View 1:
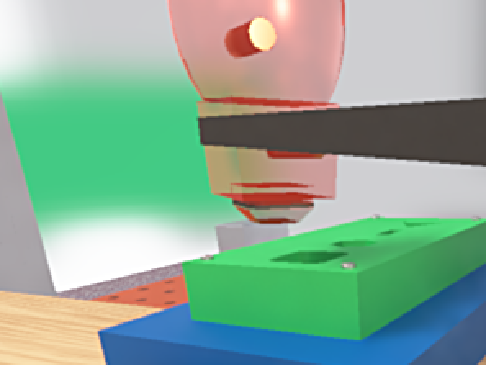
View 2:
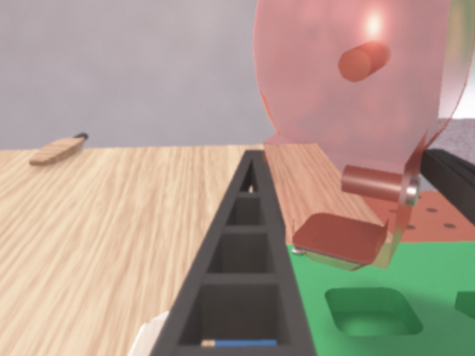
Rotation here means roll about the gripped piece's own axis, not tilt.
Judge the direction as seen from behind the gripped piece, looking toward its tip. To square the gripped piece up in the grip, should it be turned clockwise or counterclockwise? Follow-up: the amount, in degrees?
counterclockwise, 30°
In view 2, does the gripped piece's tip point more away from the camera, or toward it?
away
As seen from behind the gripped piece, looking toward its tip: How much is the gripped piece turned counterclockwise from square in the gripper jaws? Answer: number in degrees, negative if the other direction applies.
-30
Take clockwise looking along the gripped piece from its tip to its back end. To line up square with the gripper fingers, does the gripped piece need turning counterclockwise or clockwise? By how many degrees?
clockwise, 30°
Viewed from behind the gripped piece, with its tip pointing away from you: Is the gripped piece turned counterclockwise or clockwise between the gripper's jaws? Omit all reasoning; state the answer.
clockwise
